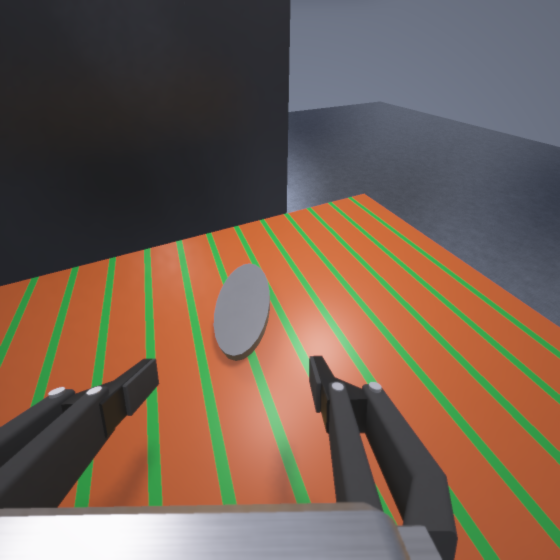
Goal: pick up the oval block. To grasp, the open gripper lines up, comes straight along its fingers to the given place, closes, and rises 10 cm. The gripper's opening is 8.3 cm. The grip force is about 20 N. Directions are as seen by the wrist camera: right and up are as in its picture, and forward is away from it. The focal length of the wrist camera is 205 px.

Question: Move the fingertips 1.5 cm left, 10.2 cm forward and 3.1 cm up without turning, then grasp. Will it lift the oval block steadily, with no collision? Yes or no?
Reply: Yes

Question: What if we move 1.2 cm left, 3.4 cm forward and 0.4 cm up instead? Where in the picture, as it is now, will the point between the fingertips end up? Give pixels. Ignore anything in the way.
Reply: (227, 343)

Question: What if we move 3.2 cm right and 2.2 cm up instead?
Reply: (290, 329)

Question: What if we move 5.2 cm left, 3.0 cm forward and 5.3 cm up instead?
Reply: (168, 274)

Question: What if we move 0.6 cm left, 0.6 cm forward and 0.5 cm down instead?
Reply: (225, 374)

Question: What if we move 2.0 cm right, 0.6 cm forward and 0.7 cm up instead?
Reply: (271, 353)

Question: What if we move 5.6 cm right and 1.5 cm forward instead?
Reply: (328, 359)

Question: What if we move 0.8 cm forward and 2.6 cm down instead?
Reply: (236, 408)

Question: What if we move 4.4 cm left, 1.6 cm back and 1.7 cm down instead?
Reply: (132, 420)
